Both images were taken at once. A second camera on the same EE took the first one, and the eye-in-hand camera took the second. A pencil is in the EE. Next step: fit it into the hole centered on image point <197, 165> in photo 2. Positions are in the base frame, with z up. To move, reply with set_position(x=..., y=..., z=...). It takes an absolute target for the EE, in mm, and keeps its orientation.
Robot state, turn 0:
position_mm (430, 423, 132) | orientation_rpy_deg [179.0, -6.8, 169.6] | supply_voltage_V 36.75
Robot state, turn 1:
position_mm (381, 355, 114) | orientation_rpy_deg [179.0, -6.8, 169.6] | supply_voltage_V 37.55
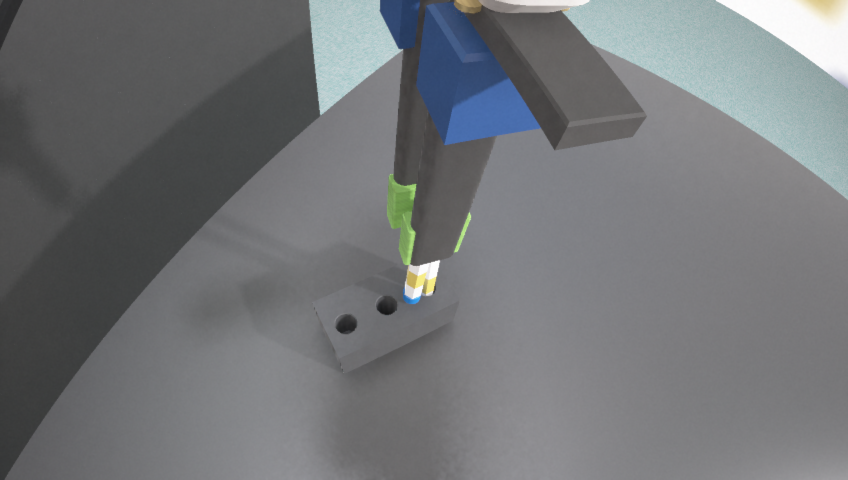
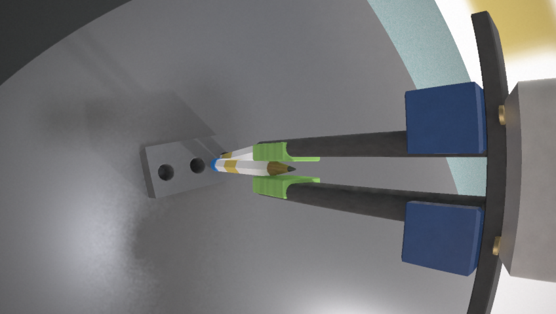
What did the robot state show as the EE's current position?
(381, 355, 114)
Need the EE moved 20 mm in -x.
set_position(x=361, y=355, z=114)
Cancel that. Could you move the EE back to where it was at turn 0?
set_position(x=430, y=423, z=132)
